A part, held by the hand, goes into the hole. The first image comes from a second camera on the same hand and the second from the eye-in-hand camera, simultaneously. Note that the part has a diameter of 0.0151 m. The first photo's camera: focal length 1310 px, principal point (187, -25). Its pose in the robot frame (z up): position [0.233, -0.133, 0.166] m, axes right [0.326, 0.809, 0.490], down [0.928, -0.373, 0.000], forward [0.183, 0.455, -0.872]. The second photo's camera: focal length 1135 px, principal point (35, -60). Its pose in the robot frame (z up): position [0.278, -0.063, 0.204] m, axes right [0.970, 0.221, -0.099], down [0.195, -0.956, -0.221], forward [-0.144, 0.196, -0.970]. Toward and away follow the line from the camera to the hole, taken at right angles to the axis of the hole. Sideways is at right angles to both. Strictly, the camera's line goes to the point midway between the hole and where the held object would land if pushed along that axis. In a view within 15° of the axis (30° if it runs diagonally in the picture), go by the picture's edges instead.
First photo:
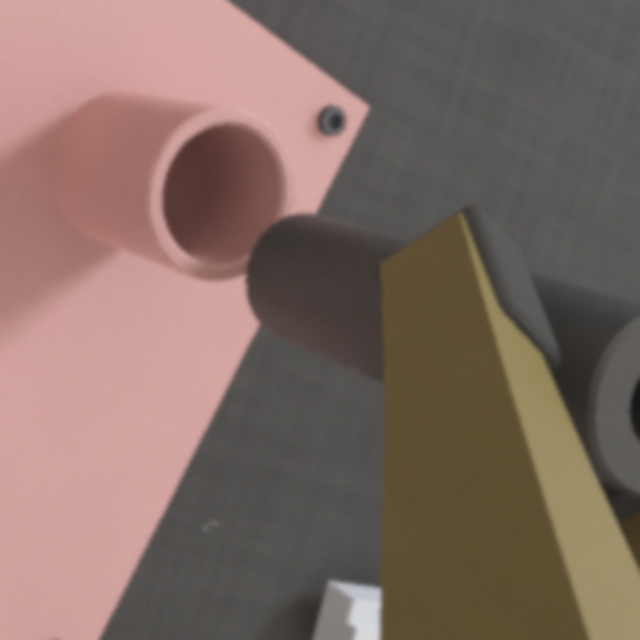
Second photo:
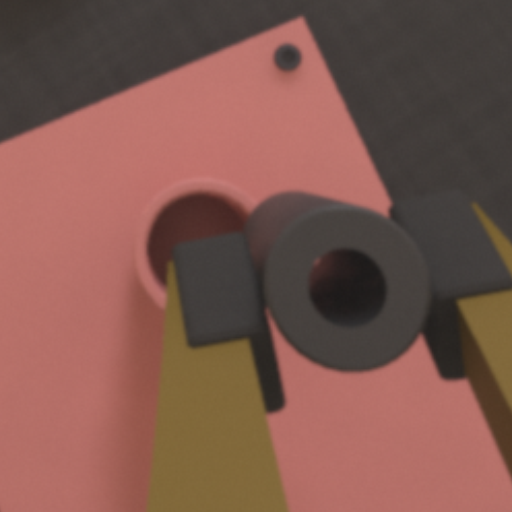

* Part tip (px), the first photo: (300, 276)
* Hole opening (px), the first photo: (225, 194)
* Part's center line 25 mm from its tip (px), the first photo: (429, 322)
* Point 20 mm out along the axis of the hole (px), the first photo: (322, 222)
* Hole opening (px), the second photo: (204, 251)
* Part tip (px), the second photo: (296, 245)
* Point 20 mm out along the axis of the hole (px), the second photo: (211, 258)
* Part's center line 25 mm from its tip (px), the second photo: (314, 260)
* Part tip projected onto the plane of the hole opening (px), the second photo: (292, 244)
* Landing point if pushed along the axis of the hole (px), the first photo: (281, 269)

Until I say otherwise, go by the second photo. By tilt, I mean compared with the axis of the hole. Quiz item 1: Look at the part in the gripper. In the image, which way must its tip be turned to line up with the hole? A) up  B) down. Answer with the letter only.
B

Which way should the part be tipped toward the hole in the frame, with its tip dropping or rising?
dropping

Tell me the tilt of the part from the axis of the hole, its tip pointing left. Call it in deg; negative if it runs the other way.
-2

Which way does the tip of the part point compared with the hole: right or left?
Right

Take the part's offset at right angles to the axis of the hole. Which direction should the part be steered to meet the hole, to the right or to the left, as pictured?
It should be steered to the left.

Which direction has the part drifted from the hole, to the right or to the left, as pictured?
It has drifted to the right.

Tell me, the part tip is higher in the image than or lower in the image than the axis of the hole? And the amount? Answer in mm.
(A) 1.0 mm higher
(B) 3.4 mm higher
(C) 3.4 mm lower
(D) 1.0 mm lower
A

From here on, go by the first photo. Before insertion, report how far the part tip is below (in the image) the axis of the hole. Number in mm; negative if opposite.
+6.4
